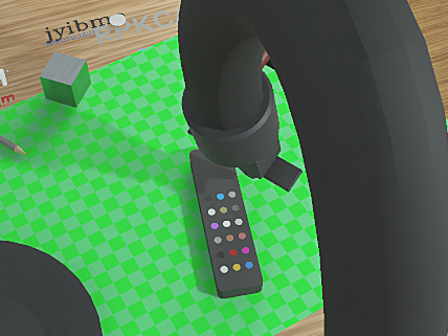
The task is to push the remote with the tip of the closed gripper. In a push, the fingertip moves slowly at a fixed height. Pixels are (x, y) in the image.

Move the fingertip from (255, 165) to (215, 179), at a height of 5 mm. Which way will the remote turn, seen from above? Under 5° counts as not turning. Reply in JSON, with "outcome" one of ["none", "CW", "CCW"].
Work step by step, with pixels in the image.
In the image, it goes mostly left.
The center of mass is at (224, 217).
The push's line passes above the center of mass.
Pushing left, above the center of mass, turns it counterclockwise.
Answer: {"outcome": "CCW"}
